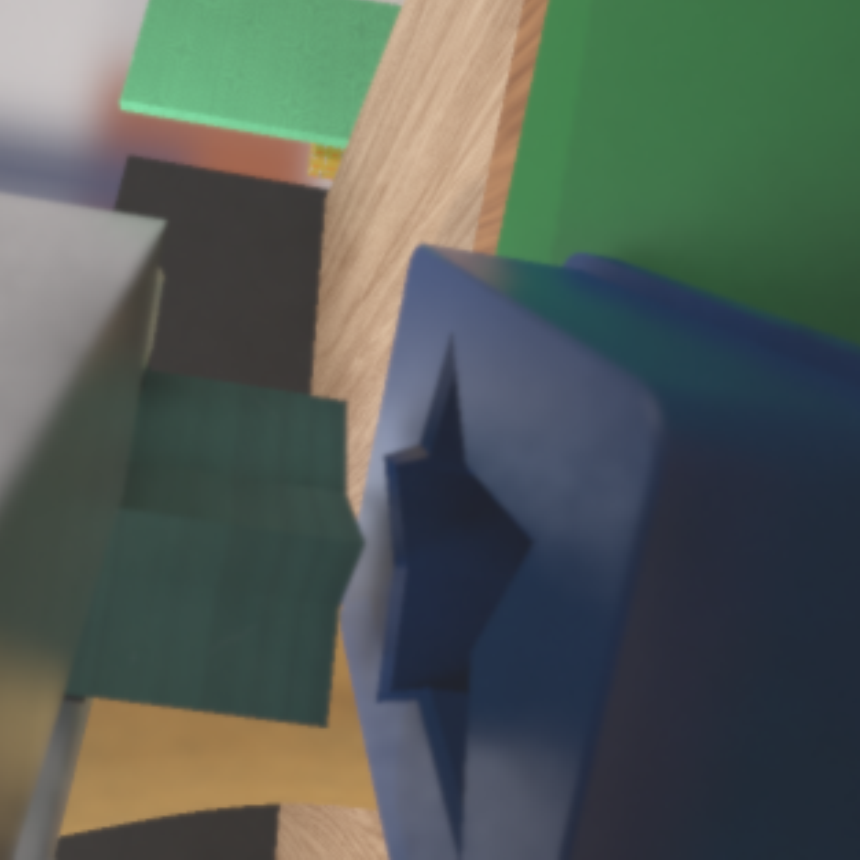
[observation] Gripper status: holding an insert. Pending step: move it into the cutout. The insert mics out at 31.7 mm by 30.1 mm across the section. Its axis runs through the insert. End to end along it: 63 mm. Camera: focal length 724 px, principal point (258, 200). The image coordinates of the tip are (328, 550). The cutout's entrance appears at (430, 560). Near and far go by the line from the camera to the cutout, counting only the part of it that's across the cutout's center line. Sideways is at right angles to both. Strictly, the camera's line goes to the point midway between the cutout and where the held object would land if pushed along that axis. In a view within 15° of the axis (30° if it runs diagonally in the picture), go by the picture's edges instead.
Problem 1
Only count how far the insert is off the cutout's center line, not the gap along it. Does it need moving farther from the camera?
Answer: No.

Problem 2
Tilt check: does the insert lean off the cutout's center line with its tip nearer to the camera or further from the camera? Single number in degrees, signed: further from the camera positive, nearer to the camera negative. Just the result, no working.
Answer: 0

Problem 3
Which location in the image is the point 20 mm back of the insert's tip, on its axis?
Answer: (154, 525)

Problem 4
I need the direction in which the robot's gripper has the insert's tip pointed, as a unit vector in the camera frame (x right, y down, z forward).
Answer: [0.98, 0.17, 0.05]

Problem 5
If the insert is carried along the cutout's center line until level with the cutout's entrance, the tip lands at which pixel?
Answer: (371, 556)

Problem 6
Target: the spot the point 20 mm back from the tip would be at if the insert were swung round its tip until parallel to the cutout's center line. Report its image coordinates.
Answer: (154, 525)
